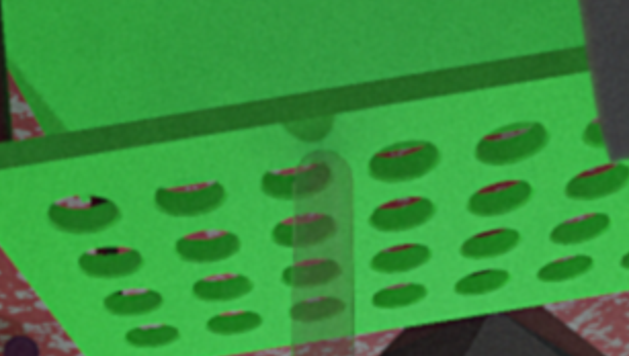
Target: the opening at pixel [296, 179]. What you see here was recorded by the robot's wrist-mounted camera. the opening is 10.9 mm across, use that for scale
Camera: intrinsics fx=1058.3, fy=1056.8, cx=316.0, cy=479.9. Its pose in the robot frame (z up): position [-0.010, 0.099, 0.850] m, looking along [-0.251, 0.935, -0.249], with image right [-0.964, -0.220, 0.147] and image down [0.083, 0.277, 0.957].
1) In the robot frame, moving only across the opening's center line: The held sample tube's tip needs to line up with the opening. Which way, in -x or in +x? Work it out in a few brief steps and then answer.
Move right ≈ -4.5 mm, along [-0.95, -0.30, 0.00]
Move away from the camera ≈ 7.6 mm, along [-0.30, 0.95, 0.00]
x: -4.5 × -0.95 + 7.6 × -0.3 = 2.0 mm
Answer: +x
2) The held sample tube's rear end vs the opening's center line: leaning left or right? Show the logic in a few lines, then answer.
Tip at [323, 155]
30 mm back along its center line: [322, 340]
If it were straight, that would be at [355, 343]
The difference has a component of 31.2 px left
At about 7.17 px/mm, that's 31.2 / 7.17 = 4.4 mm
Its rear end leans asin(4.4 / 30) = 8° that way, so its tip points right
Answer: Left
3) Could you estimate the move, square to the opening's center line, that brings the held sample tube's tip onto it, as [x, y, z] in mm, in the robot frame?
[2.1, 8.6, 0.0]
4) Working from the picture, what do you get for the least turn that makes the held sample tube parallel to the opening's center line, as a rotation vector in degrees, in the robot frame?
[-2, -9, 0]
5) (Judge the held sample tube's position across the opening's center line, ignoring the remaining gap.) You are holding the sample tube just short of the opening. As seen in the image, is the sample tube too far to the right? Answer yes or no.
Yes
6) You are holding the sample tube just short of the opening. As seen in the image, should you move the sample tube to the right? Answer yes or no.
No
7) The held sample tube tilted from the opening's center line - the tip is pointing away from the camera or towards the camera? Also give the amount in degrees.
Away, 4°
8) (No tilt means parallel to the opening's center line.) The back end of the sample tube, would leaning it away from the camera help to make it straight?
Yes
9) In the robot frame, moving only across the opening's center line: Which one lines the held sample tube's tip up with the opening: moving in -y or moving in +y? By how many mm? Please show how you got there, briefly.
Move right ≈ -4.5 mm, along [-0.95, -0.30, 0.00]
Move away from the camera ≈ 7.6 mm, along [-0.30, 0.95, 0.00]
y: -4.5 × -0.3 + 7.6 × 0.95 = 8.6 mm
Answer: +y, 8.6 mm
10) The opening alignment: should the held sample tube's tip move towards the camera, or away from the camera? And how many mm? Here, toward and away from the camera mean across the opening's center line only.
Away, 7.6 mm
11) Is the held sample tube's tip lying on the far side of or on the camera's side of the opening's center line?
Camera's side
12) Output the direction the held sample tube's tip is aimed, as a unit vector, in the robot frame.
[-0.16, 0.03, -0.99]
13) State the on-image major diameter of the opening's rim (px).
70 px
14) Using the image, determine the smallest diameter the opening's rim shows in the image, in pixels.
36 px
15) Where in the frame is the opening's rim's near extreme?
[293, 161]
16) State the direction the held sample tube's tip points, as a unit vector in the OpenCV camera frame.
[0.00, -0.95, 0.31]
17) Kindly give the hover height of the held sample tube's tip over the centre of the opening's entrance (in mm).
1.3 mm
